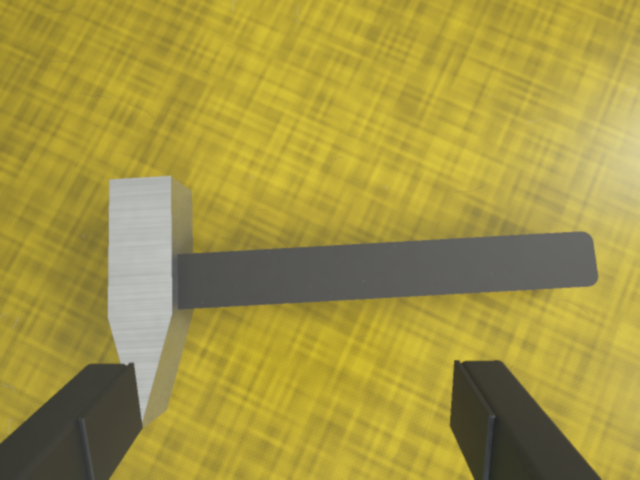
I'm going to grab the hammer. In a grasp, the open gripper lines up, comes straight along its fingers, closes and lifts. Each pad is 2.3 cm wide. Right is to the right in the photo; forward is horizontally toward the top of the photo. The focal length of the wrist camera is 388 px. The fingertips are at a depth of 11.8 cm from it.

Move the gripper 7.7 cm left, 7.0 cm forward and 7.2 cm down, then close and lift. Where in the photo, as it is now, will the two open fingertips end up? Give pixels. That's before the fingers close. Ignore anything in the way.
(64, 214) and (248, 212)

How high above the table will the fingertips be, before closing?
0.8 cm

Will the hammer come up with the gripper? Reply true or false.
true

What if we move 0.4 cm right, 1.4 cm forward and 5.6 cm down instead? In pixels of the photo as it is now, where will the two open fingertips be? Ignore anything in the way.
(209, 330) and (419, 328)

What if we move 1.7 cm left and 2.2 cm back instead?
(78, 471) and (396, 470)
